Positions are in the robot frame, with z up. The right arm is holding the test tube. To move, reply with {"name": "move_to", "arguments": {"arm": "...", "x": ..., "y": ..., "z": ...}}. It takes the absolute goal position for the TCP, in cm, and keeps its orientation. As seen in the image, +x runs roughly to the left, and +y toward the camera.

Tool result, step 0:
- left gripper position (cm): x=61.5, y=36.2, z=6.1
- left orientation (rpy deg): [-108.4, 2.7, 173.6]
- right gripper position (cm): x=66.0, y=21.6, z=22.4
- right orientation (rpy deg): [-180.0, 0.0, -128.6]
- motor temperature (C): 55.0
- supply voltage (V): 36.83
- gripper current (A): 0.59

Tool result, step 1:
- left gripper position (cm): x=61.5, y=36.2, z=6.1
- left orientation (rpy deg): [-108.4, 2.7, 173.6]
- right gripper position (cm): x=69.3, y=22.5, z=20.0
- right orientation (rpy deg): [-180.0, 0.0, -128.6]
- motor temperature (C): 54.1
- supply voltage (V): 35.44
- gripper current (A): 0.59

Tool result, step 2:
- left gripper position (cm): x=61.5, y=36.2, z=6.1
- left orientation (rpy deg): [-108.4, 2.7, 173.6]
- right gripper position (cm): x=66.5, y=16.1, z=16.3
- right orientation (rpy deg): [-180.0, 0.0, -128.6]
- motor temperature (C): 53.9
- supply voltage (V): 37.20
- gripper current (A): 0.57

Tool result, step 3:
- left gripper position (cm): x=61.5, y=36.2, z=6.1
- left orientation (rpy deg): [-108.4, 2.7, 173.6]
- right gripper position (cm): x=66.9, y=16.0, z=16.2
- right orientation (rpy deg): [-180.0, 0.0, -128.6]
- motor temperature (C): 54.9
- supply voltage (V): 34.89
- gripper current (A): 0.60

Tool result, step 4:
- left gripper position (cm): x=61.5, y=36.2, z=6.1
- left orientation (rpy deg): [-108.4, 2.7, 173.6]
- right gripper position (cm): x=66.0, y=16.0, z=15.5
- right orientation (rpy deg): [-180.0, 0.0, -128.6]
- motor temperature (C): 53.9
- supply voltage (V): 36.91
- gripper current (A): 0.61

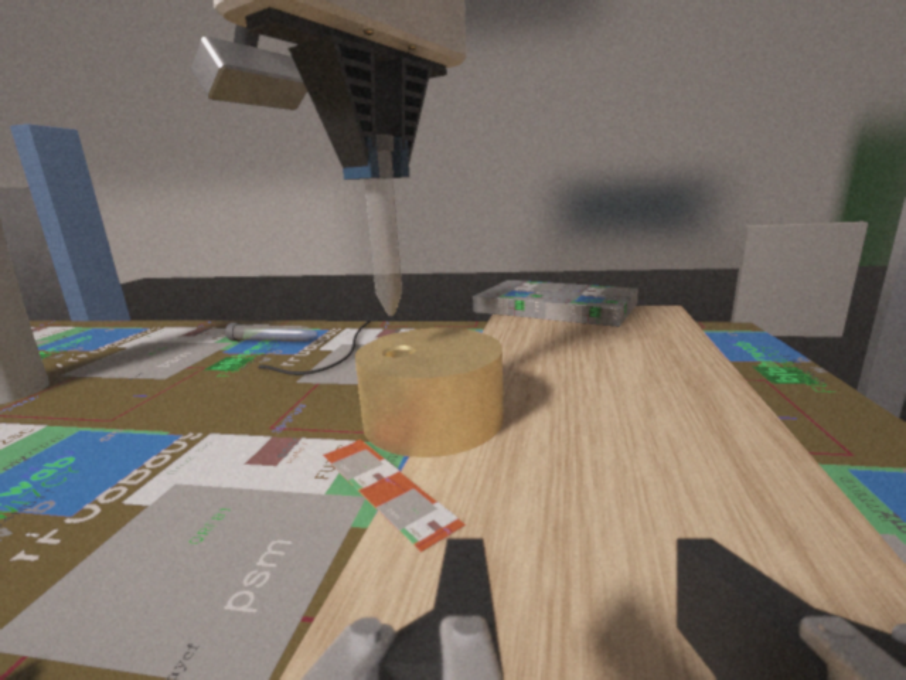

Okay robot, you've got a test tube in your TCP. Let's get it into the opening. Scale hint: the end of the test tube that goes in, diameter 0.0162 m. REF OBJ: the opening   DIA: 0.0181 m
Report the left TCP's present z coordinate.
6.1
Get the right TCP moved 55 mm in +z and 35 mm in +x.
{"name": "move_to", "arguments": {"arm": "right", "x": 69.5, "y": 16.0, "z": 21.0}}
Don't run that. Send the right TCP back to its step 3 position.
{"name": "move_to", "arguments": {"arm": "right", "x": 66.9, "y": 16.0, "z": 16.2}}
